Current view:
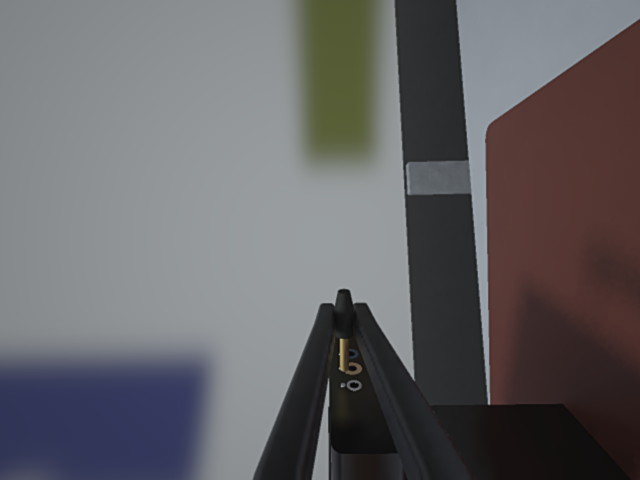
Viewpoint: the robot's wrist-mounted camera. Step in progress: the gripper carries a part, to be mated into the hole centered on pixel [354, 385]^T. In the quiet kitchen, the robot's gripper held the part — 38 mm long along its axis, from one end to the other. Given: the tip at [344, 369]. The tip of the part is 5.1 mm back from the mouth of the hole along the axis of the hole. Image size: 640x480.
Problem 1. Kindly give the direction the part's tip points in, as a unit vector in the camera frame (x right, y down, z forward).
[0.03, 0.96, 0.27]
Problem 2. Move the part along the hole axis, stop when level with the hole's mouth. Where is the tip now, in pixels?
[344, 379]
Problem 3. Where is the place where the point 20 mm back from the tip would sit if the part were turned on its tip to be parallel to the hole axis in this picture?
[344, 329]
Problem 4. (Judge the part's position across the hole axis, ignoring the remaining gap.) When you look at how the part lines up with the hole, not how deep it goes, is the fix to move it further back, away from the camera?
No
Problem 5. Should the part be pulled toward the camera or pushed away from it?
pulled
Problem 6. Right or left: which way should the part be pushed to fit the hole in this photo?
It should be pushed to the right.
